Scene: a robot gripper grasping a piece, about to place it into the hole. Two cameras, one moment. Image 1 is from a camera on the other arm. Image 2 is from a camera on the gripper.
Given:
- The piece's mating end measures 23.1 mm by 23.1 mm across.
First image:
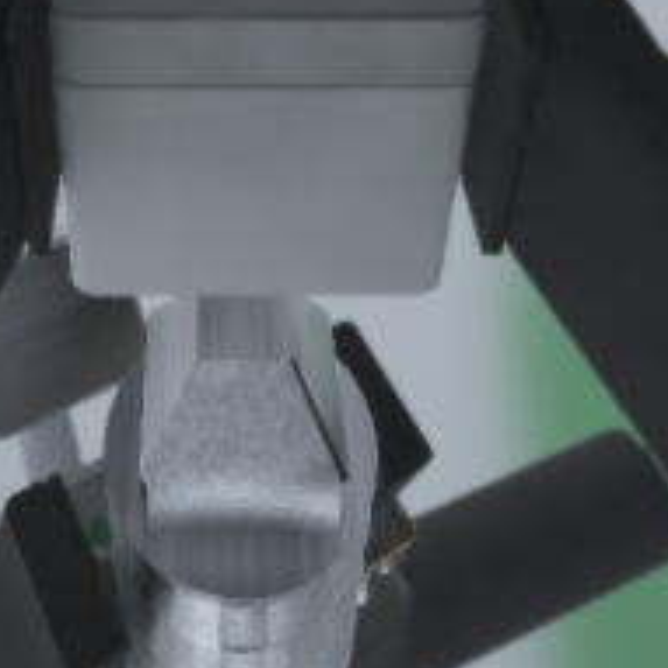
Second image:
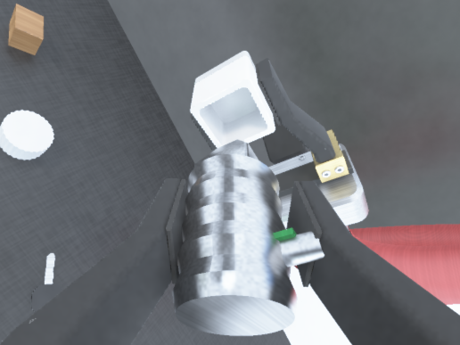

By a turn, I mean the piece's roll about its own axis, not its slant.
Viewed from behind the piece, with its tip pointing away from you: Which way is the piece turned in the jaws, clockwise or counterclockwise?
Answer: counterclockwise
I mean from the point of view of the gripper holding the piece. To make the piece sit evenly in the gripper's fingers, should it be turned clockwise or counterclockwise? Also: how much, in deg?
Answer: clockwise, 29.9 degrees
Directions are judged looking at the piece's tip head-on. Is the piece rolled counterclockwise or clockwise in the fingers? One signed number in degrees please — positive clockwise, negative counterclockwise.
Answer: 29.9
